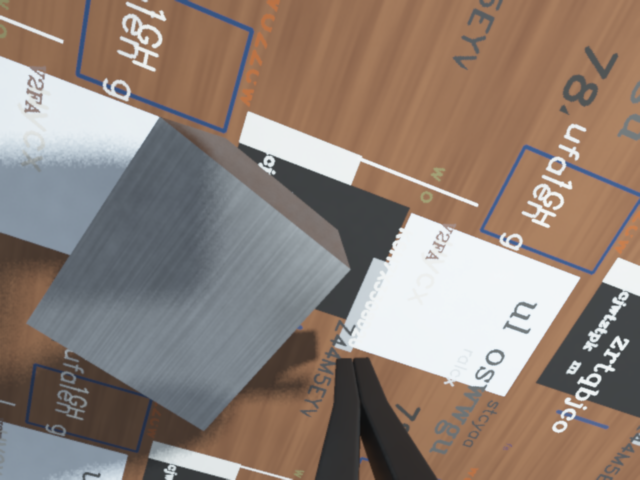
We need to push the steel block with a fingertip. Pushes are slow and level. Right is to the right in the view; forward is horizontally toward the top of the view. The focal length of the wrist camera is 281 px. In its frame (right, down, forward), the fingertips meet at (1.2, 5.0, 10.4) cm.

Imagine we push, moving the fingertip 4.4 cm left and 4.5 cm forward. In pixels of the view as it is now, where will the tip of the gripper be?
(224, 259)

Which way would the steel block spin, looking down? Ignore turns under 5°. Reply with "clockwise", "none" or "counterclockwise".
counterclockwise

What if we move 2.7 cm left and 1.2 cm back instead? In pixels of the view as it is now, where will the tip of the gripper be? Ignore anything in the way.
(282, 402)

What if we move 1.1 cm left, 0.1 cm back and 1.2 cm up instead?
(325, 403)

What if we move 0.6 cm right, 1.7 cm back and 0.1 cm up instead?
(366, 415)
